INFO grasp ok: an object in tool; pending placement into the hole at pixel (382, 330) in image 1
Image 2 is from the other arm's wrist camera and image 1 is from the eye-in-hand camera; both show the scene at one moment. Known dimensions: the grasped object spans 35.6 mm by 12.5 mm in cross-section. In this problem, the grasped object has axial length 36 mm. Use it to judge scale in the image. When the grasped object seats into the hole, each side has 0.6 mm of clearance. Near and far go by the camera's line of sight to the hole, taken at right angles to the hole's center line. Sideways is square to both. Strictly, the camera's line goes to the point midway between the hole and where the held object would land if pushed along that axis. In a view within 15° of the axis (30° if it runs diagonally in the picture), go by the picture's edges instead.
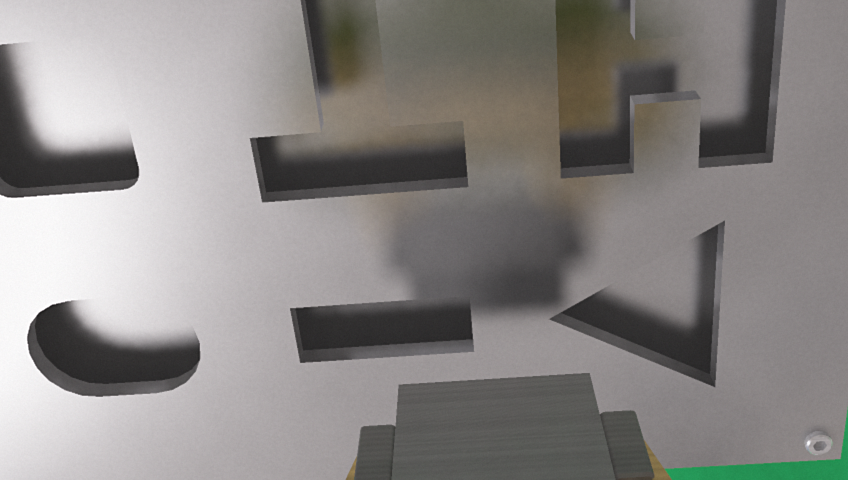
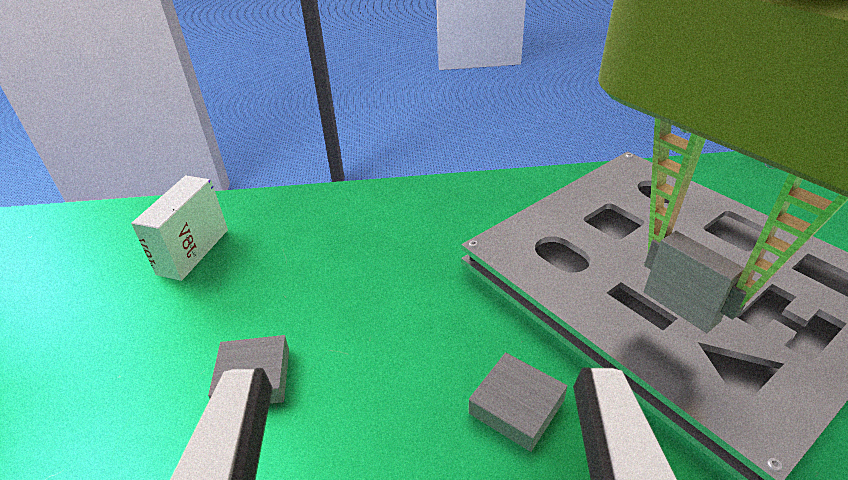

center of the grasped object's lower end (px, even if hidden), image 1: (495, 404)
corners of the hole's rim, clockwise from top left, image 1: (289, 308), (469, 295), (474, 351), (300, 363)
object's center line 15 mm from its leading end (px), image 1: (499, 455)
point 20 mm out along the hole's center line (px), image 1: (376, 388)
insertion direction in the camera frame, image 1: [0.02, -0.47, 0.88]
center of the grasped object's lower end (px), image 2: (680, 307)
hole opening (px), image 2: (641, 305)
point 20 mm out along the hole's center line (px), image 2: (648, 279)
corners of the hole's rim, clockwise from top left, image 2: (606, 292), (621, 282), (677, 318), (663, 330)
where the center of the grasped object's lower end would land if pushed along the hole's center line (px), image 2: (670, 333)
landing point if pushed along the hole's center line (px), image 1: (491, 344)
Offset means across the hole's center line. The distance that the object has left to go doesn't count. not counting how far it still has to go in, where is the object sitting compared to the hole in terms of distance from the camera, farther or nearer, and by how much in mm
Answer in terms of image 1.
farther, 3.0 mm
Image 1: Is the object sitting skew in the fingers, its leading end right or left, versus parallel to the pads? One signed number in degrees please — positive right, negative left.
0
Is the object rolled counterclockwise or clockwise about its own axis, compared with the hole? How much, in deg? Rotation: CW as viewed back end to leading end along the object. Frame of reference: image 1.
0 degrees
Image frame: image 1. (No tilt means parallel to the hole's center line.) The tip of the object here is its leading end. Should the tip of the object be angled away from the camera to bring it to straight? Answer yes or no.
no
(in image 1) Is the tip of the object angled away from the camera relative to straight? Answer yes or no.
yes
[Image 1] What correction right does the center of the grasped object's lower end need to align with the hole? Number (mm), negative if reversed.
-22.5
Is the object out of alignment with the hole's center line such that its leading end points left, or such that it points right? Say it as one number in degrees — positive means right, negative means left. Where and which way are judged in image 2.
-1
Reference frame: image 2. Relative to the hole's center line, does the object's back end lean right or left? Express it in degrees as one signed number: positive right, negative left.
1
